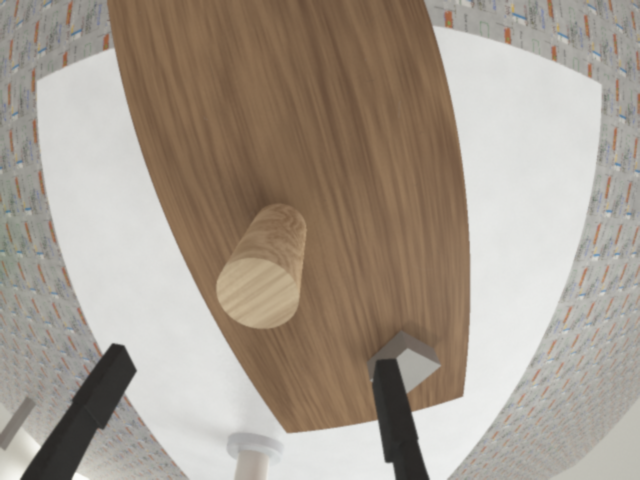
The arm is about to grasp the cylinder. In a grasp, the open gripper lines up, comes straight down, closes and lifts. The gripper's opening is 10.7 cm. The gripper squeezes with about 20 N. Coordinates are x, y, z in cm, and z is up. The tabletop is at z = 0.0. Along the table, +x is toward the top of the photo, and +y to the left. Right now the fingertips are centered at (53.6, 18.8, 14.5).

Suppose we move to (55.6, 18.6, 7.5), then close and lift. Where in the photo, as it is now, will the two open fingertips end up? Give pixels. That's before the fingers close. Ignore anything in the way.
(180, 254) and (359, 253)

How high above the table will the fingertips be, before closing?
7.5 cm

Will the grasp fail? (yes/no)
no
